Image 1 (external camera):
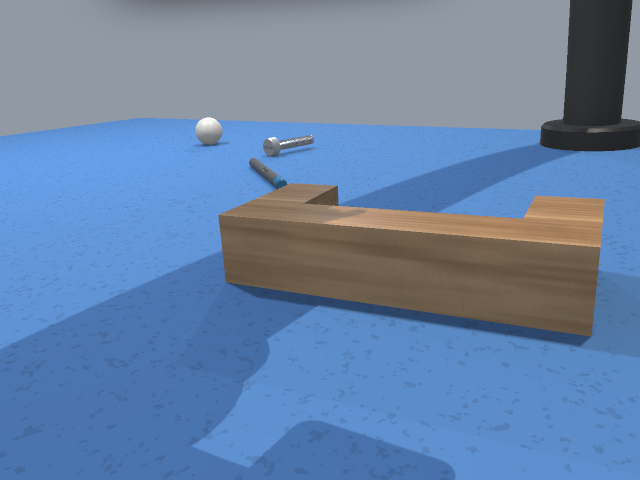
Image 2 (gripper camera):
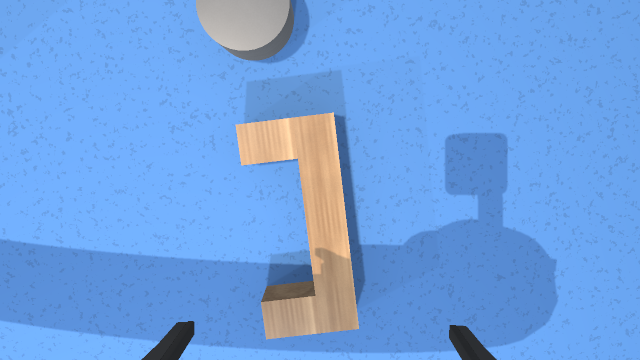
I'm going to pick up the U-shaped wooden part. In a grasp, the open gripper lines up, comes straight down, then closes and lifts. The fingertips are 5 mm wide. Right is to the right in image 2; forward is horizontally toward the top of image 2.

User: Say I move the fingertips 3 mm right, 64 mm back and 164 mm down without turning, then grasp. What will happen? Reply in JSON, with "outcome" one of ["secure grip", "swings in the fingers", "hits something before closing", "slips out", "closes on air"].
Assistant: {"outcome": "hits something before closing"}
